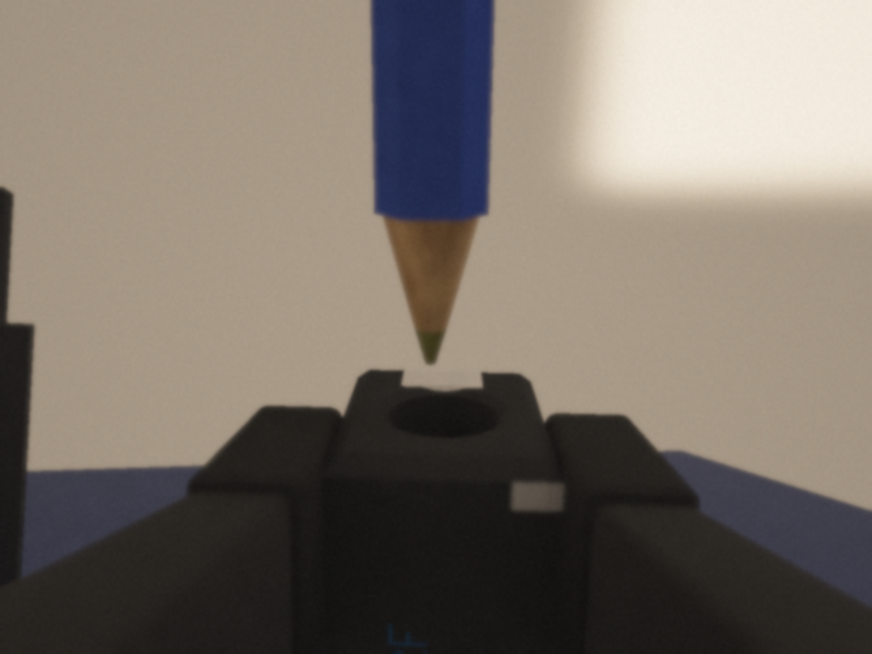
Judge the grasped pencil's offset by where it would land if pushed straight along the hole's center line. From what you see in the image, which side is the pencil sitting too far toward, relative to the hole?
The left

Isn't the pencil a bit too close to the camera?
Yes

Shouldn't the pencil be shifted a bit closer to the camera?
No

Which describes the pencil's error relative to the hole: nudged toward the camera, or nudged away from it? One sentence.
It's nudged toward the camera.
